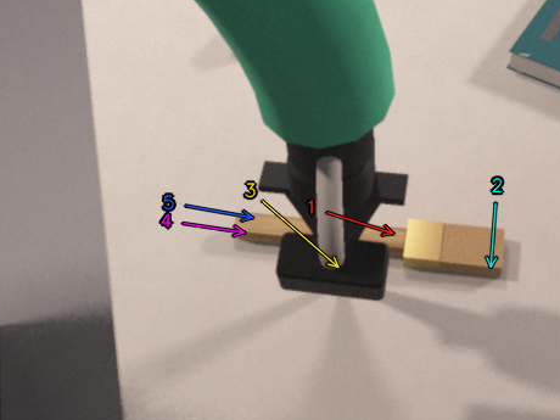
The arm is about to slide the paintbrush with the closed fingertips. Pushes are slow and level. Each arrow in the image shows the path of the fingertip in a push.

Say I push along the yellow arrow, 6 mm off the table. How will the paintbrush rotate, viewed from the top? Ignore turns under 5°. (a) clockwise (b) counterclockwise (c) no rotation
b
